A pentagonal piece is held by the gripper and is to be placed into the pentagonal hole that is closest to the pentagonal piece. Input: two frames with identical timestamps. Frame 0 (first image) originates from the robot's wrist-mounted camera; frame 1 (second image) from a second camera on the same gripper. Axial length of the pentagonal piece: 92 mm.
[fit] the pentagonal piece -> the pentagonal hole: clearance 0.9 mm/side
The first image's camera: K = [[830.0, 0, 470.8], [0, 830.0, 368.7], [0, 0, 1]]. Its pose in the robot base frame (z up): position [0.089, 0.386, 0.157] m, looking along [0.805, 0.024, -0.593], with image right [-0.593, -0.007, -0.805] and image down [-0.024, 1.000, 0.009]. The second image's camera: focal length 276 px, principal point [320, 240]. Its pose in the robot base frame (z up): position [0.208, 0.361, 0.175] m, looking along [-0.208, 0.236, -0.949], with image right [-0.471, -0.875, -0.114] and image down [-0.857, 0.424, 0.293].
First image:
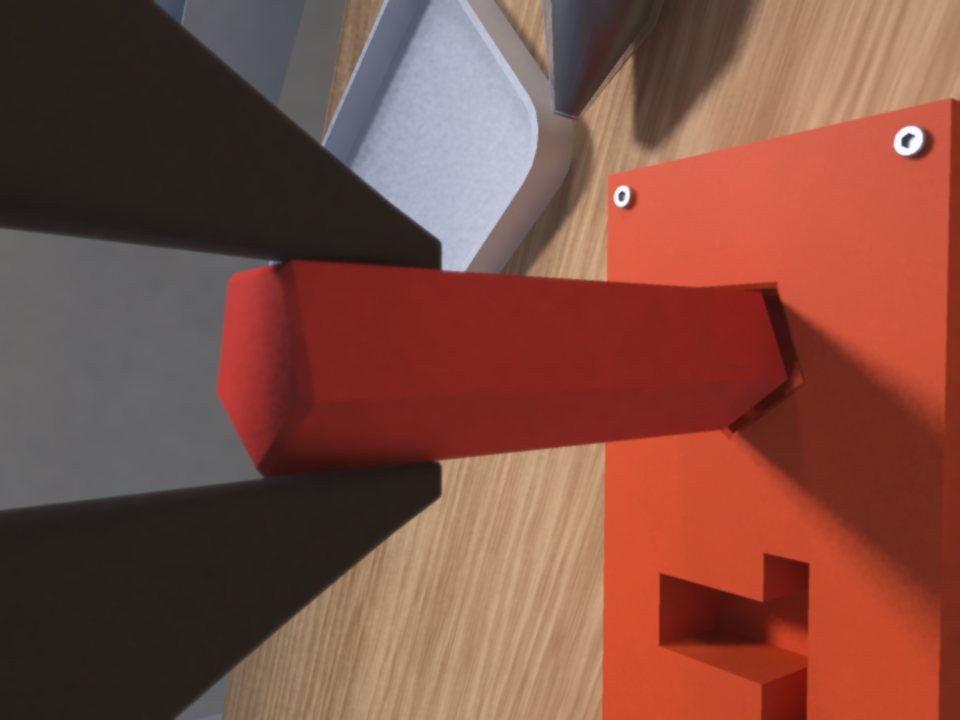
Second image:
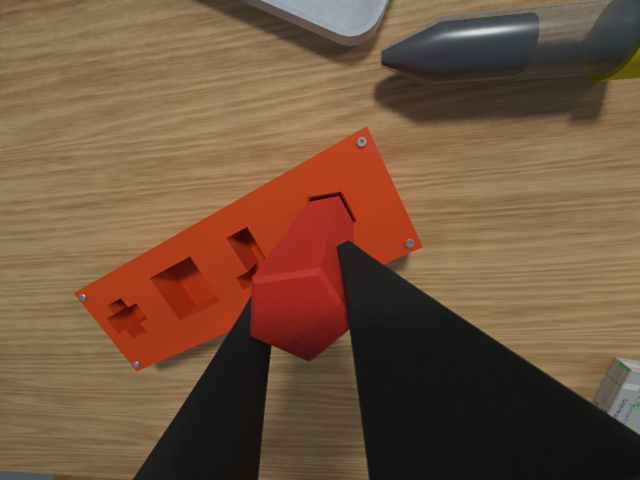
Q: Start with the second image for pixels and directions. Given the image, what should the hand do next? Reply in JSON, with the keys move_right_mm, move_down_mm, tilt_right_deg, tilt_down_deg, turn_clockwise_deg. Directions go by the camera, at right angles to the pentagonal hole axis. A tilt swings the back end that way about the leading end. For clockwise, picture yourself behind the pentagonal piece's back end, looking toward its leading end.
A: {"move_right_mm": 0.0, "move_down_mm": -0.1, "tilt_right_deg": 0, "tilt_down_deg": -2, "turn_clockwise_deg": 1}
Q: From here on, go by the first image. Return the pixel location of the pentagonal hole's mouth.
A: [731, 354]
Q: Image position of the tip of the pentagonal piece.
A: [726, 355]
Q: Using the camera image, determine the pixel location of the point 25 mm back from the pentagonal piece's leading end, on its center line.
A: [636, 356]
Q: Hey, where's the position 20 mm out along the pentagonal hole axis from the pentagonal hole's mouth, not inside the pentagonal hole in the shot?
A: [659, 354]
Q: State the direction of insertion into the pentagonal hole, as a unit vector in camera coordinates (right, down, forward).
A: [0.81, -0.01, 0.59]
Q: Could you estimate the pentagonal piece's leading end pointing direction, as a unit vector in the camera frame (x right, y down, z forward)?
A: [0.79, -0.02, 0.62]
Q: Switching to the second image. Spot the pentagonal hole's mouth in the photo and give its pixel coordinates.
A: [328, 217]
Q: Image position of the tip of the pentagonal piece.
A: [328, 218]
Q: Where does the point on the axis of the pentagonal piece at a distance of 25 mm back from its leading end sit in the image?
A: [323, 232]
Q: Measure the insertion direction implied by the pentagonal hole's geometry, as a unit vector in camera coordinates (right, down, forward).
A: [0.11, -0.29, 0.95]
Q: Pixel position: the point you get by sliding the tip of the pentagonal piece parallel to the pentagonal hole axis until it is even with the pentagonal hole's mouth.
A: [328, 217]
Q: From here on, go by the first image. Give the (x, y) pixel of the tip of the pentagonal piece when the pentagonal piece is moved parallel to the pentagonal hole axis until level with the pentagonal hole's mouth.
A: [731, 355]
